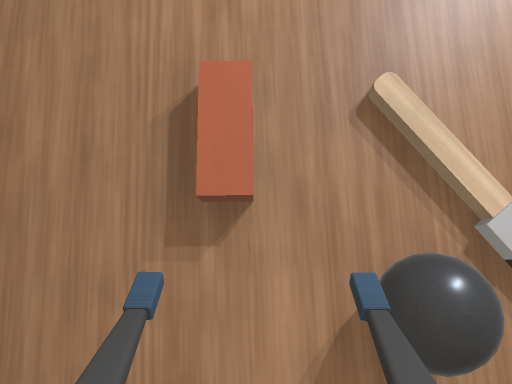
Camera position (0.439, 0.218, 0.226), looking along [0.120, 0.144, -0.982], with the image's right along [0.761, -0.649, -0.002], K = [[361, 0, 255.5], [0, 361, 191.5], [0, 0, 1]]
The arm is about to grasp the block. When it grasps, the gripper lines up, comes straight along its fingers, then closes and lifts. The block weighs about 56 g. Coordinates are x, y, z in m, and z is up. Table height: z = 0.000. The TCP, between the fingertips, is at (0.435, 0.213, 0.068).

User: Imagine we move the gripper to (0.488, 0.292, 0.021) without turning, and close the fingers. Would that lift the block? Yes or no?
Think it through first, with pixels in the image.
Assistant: Open fingertips: (173, 112) and (304, 112)
Their height above the table: 0.021 m
Way in: clear.
The fingers overlap it by 0.005 m from their tips.
Width at the pads: 0.033 m
Once gripped, the pads press on it head-on.
Weight: about 56 g
Center of mass: (226, 132)
The pads can hold that.
Answer: Yes

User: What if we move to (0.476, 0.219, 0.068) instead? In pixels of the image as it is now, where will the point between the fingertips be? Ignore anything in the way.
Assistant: (318, 204)
